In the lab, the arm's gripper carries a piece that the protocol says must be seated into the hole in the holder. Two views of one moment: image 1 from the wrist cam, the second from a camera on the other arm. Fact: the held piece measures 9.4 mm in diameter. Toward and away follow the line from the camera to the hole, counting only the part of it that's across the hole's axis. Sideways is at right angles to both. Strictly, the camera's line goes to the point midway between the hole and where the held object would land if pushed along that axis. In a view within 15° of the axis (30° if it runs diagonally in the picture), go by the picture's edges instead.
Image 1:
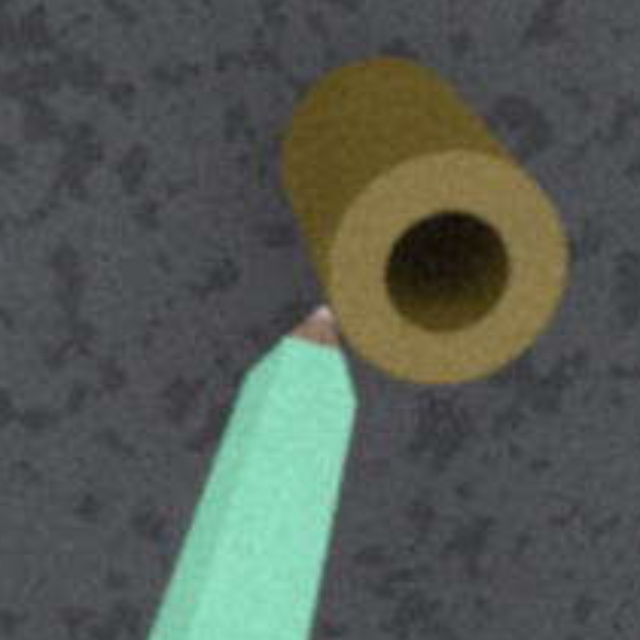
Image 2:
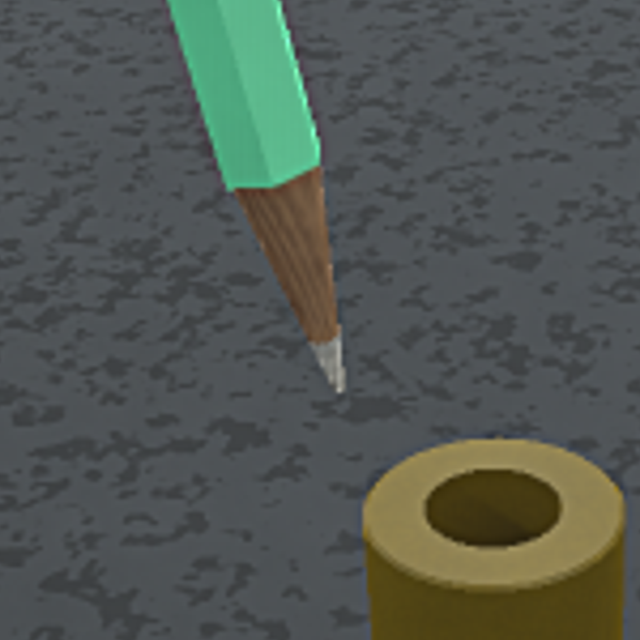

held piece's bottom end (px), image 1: [323, 311]
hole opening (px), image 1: [447, 272]
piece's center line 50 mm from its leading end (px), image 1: [264, 517]
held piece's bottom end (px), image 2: [339, 389]
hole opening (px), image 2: [492, 507]
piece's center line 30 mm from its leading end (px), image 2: [247, 80]
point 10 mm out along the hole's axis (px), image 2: [490, 415]
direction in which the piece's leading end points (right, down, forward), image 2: [0.26, 0.84, 0.47]
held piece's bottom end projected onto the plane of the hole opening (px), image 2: [348, 495]
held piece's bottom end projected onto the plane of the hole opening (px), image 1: [311, 277]

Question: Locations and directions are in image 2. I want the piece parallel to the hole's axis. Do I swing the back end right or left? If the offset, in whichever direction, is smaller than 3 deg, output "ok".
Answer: right

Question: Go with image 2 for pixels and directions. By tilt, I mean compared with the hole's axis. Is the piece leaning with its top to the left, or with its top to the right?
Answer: Top to the left

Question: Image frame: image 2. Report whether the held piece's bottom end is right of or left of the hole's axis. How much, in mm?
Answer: left, 13.4 mm

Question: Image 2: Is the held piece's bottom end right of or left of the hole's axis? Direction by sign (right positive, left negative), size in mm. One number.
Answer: -13.4
